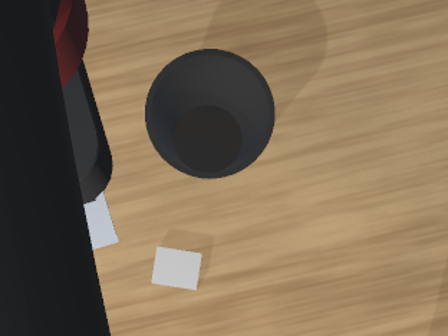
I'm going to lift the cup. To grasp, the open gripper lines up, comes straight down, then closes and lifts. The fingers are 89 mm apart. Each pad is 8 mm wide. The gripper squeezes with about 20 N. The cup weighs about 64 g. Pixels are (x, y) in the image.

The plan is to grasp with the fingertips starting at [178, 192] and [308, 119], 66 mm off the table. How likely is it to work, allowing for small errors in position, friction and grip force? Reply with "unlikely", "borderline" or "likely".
borderline
